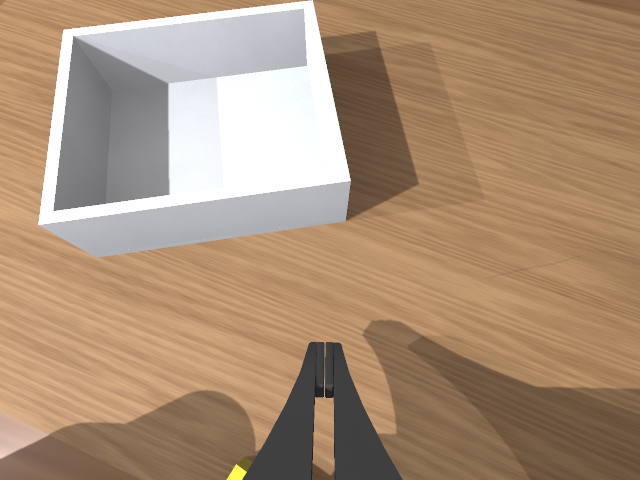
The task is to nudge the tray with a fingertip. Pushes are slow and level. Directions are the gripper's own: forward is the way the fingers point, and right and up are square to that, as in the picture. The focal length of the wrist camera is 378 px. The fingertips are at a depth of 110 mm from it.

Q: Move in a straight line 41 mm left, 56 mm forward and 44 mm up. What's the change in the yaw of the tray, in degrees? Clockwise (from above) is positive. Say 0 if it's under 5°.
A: 0
